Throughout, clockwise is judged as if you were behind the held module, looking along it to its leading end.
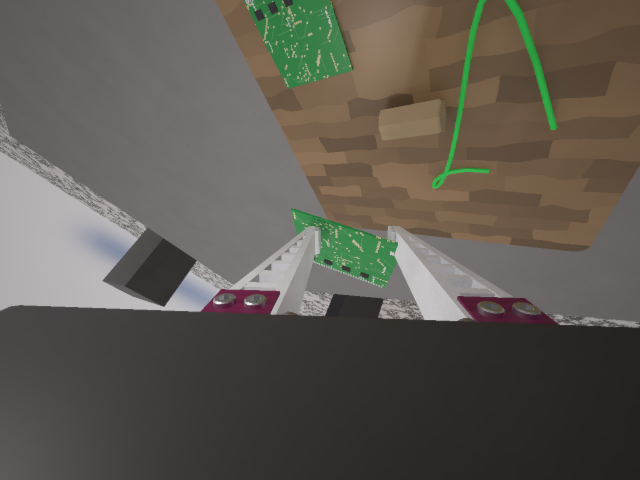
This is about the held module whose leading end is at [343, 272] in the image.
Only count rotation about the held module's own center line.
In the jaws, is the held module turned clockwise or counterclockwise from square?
Clockwise

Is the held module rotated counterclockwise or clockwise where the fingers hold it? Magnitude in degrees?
Clockwise, 19.9°
